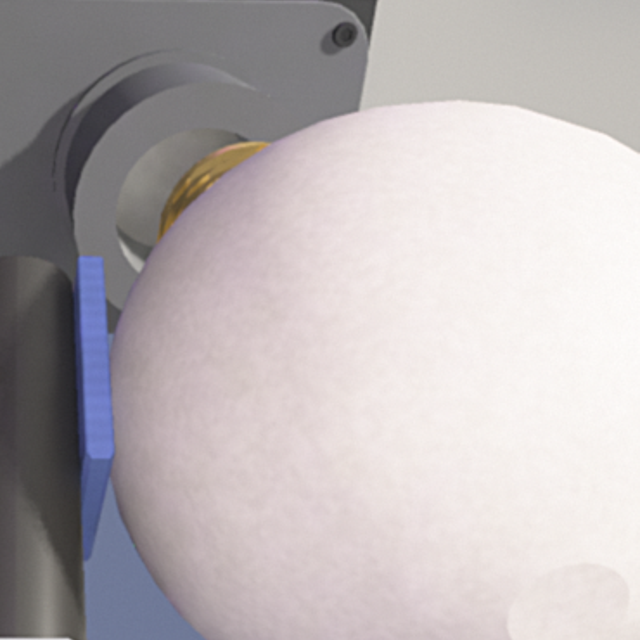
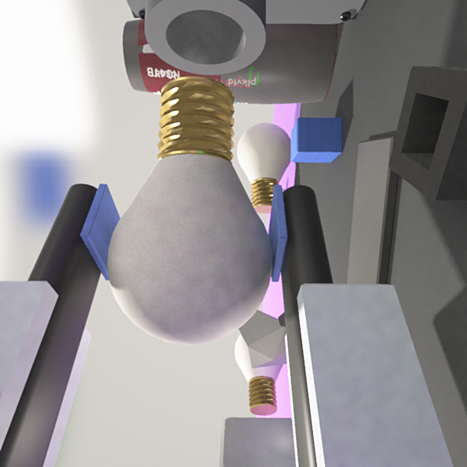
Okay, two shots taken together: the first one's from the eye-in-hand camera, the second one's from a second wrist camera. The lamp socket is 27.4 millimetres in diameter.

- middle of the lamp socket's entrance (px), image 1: (199, 214)
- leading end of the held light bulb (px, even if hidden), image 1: (244, 228)
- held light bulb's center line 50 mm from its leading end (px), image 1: (371, 378)
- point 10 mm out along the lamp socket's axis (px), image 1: (211, 231)
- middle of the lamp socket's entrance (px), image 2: (206, 40)
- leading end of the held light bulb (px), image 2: (198, 95)
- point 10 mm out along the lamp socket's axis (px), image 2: (205, 67)
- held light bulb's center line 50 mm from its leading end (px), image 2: (193, 238)
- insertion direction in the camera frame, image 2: [0.01, -0.99, 0.12]
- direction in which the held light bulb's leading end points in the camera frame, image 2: [0.02, -0.99, 0.12]
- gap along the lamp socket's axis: 18.6 mm
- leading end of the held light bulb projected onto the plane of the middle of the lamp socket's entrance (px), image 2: (199, 45)
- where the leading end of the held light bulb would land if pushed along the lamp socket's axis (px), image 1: (217, 197)

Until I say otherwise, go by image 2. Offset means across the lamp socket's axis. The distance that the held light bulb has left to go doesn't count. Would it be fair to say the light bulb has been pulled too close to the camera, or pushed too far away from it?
pushed

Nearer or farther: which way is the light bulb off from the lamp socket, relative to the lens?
Farther

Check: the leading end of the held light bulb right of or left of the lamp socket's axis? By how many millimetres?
left, 2.3 mm

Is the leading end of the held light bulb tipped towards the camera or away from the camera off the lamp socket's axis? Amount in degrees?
0°

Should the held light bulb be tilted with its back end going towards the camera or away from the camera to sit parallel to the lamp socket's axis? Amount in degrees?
0°

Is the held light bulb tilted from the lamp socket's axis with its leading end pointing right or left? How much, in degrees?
0°

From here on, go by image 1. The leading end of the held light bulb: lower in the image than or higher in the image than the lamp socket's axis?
higher

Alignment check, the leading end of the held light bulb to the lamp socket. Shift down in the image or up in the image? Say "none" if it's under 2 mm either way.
down
